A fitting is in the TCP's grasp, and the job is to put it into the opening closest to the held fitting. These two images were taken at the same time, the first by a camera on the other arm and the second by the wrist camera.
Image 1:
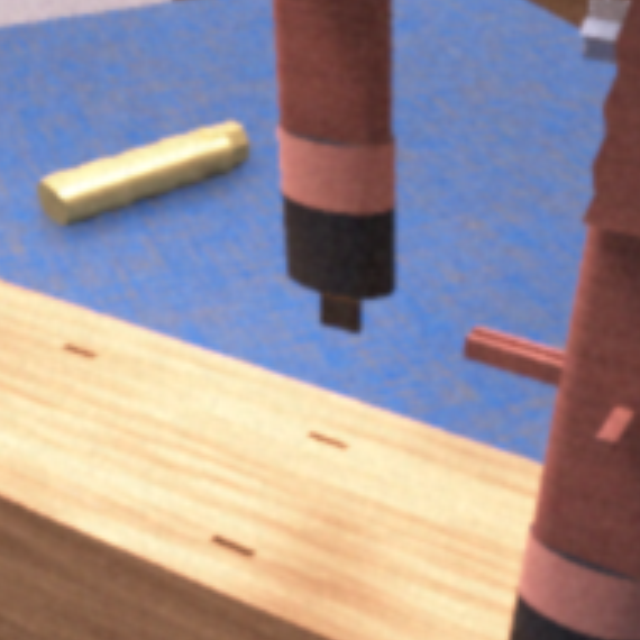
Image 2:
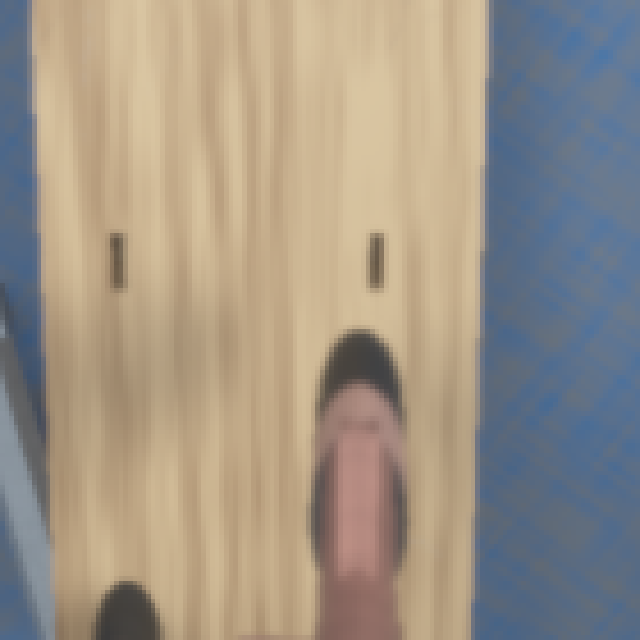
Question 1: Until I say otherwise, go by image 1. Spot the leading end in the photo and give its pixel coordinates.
(341, 327)
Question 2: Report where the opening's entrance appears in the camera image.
(328, 440)
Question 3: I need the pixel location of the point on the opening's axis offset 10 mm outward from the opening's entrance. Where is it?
(333, 369)
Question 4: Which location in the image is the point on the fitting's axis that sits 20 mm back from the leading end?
(336, 159)
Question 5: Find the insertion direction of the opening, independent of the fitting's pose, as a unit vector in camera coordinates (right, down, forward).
[0.03, 0.81, 0.58]
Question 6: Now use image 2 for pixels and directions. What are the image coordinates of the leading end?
(360, 375)
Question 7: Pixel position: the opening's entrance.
(376, 261)
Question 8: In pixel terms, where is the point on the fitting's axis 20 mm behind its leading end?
(358, 498)
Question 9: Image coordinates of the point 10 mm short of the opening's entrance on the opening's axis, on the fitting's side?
(385, 311)
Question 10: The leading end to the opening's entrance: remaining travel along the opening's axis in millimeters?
17.5 mm
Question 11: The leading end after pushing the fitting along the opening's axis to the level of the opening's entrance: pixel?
(347, 281)
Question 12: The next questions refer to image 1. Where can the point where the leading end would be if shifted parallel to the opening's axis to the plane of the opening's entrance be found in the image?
(332, 456)
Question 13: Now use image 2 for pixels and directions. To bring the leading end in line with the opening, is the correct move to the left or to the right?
right
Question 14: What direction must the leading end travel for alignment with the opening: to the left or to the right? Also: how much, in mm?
2.7 mm right
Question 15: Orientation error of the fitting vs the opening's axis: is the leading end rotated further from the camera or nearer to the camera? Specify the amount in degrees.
4° further
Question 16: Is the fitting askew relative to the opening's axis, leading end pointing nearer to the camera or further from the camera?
further
